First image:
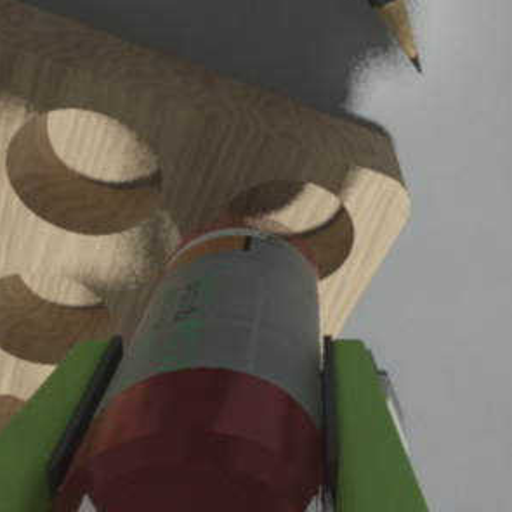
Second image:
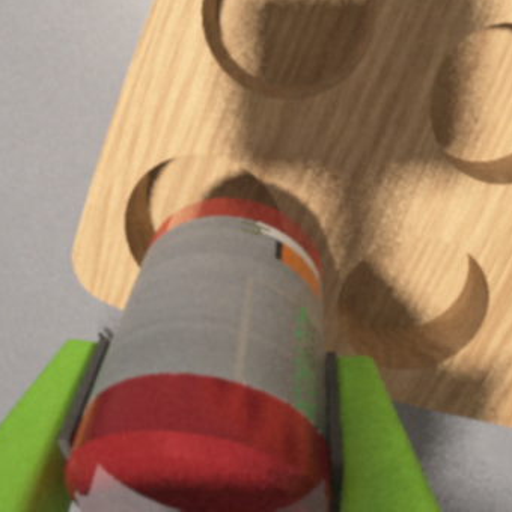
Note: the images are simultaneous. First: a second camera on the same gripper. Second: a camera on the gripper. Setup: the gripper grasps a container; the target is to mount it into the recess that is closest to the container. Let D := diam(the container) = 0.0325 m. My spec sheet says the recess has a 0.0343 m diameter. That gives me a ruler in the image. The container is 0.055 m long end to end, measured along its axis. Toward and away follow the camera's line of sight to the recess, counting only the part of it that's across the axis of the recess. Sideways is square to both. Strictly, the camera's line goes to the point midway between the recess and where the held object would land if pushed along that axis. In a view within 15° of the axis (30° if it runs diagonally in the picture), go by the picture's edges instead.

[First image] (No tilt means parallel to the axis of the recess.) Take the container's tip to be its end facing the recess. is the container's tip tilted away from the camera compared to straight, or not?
yes
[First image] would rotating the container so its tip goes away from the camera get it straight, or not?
no
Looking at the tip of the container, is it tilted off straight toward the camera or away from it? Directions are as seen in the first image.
Away
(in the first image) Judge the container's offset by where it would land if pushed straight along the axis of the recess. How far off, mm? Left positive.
8 mm
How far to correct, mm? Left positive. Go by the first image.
-8 mm
